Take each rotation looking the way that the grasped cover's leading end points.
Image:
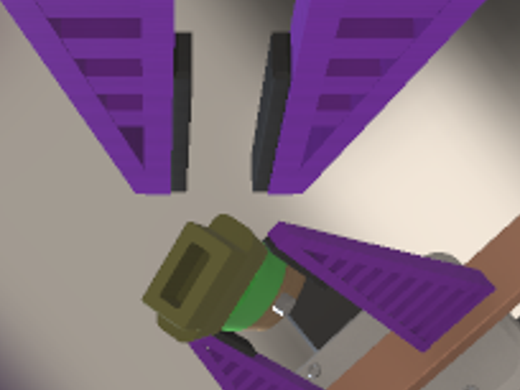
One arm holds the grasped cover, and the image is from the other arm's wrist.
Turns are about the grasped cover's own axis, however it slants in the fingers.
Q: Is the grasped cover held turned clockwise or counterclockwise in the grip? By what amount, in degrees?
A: Clockwise, 14 degrees
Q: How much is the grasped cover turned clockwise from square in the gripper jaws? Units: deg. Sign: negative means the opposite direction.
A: 14
